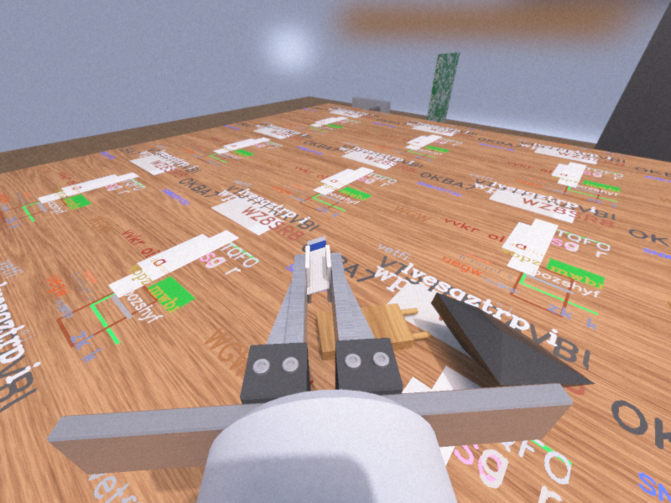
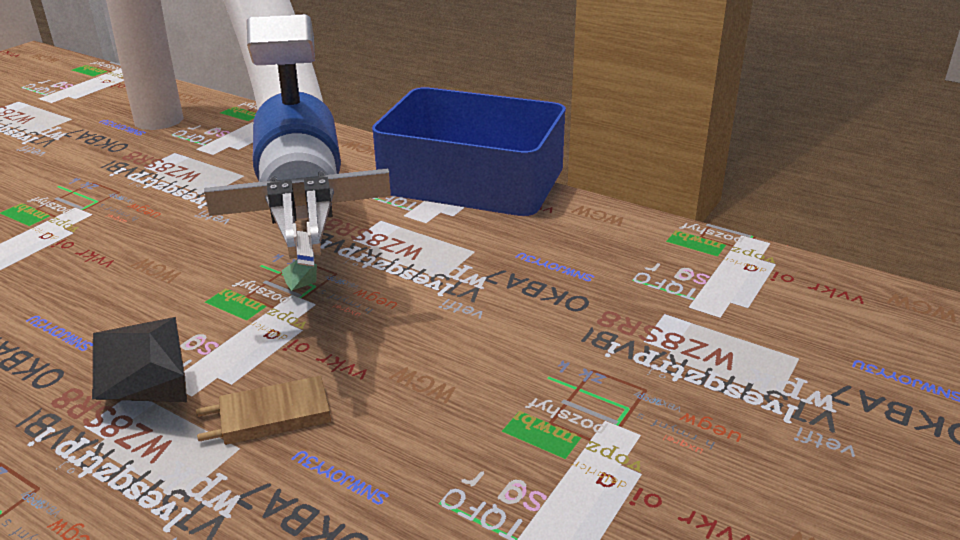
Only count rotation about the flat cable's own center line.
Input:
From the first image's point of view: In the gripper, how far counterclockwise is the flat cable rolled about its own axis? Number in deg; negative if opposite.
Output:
18
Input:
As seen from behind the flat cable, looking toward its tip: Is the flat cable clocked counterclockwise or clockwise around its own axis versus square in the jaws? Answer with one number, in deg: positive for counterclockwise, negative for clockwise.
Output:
18
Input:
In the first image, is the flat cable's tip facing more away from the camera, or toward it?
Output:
Away
